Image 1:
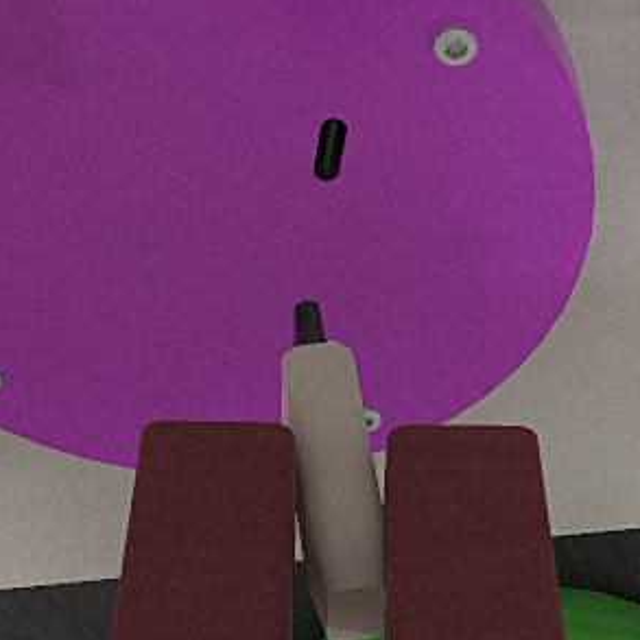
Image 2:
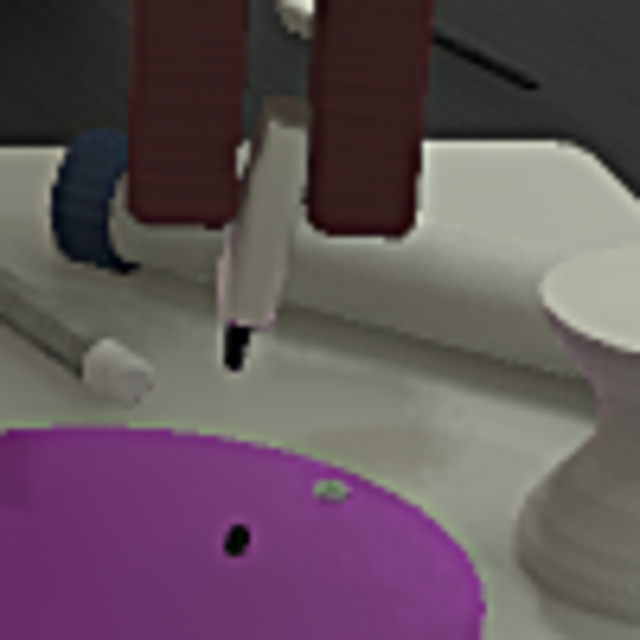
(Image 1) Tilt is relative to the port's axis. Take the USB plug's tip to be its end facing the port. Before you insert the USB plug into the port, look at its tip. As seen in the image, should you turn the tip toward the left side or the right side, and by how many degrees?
The right side, 9 degrees
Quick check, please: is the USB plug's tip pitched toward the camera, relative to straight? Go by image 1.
Yes
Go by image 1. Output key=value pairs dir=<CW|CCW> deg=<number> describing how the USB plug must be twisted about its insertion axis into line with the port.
dir=CW deg=7
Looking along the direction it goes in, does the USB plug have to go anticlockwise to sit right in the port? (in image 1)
No
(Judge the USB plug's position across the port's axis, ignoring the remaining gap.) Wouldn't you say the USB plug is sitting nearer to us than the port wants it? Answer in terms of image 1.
No
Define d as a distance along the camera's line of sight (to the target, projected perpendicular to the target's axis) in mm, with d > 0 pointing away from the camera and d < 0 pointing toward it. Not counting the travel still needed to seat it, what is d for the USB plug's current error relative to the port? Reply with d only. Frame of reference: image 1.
1.5
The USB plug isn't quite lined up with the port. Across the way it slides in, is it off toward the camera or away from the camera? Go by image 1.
away
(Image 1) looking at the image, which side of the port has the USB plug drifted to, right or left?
left
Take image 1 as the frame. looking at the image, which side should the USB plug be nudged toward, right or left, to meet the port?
right
